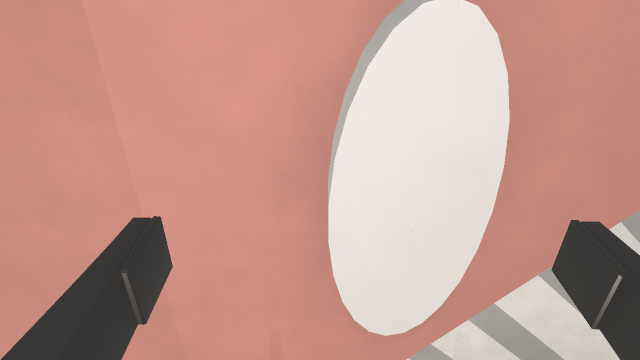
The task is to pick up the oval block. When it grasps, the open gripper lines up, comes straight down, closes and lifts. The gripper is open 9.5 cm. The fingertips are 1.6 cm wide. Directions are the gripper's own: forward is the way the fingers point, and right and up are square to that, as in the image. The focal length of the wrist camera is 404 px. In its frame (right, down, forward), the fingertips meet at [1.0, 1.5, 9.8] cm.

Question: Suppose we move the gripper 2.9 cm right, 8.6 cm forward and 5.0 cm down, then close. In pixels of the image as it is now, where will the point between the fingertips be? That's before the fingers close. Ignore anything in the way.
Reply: [401, 208]

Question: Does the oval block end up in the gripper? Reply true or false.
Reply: true
